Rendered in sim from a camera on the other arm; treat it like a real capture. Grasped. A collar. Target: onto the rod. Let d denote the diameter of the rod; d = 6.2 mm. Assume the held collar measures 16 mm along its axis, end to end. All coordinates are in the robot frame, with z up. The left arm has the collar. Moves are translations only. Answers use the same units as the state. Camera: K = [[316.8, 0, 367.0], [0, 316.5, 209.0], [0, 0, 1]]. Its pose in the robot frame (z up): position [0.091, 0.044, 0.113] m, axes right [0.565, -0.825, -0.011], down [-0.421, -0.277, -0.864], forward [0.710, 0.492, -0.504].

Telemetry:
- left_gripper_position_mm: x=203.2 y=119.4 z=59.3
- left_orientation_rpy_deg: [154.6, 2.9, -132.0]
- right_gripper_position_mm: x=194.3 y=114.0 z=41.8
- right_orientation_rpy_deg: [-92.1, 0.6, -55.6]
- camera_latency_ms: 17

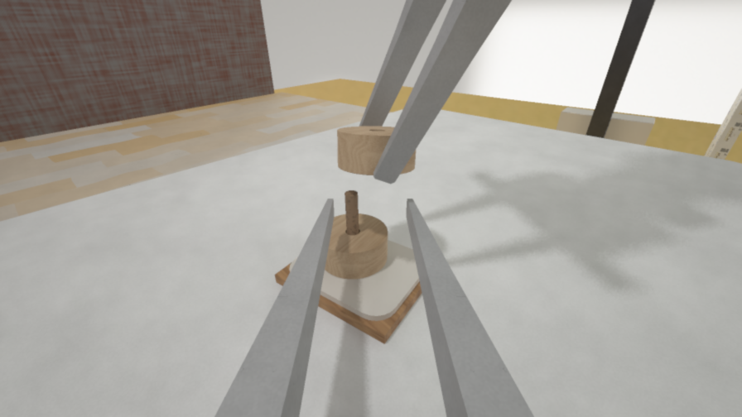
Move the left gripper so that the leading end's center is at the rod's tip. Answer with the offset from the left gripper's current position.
x=-9.5 y=7.6 z=-11.7
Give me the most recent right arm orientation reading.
[-92.1, 0.6, -55.6]
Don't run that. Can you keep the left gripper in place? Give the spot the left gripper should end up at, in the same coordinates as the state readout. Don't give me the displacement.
x=203.2 y=119.4 z=59.3
